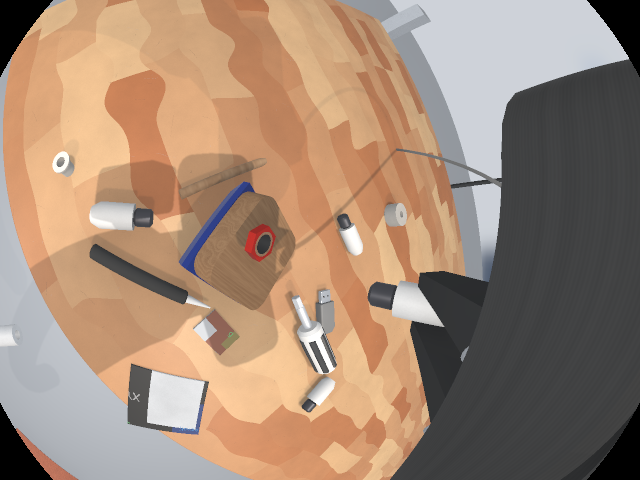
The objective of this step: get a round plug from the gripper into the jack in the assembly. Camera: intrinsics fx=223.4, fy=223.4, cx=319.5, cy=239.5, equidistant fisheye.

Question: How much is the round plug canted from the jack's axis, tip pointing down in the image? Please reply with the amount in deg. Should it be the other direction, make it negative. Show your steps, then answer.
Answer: Tip at (370, 292)
20 mm back along its center line: (409, 300)
If it were straight, that would be at (407, 306)
The difference has a component of 5.6 px up in the image
At about 2.07 px/mm, that's 5.6 / 2.07 = 2.7 mm
Its tail end leans asin(2.7 / 20) = 8° that way, so its tip points down in the image
So: 8
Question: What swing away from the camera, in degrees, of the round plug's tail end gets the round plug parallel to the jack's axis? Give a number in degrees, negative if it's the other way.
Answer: 11
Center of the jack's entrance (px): (264, 244)
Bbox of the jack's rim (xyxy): [256, 234, 270, 254]
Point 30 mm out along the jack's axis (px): (304, 260)
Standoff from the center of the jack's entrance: 70.6 mm
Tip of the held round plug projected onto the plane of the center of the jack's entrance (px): (262, 249)
